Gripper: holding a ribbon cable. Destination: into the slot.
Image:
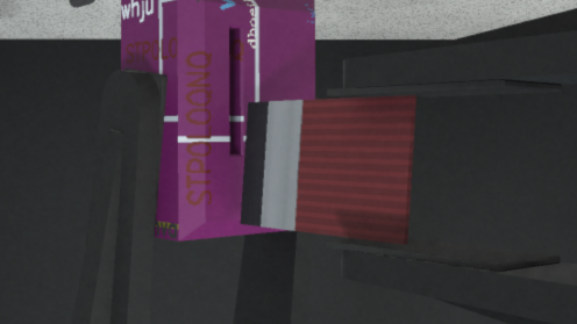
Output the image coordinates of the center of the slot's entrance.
[236, 91]

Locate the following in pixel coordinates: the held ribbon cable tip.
[247, 163]

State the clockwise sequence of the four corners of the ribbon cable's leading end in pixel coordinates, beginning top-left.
[248, 102], [253, 103], [246, 224], [240, 224]

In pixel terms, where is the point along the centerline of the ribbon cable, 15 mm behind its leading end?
[330, 166]

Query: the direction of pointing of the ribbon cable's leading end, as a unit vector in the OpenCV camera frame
[-0.60, -0.01, 0.80]

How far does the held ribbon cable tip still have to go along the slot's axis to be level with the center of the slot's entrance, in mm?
2 mm

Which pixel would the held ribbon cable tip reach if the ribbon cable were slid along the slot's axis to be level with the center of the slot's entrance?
[238, 162]

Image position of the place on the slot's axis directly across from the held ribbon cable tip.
[245, 90]

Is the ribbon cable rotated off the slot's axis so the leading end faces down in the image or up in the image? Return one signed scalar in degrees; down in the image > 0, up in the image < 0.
0

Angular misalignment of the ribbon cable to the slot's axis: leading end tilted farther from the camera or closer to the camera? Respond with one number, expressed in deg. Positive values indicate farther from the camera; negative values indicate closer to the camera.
0

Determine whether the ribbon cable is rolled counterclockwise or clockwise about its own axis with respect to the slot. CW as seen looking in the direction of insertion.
Clockwise

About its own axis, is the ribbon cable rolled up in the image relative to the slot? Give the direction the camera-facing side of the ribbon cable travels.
Yes

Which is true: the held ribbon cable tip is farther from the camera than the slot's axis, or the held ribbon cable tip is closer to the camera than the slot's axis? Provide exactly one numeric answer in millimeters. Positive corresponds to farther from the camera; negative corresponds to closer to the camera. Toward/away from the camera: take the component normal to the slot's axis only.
0

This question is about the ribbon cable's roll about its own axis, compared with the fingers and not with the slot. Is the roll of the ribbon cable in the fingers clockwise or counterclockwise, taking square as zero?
Clockwise
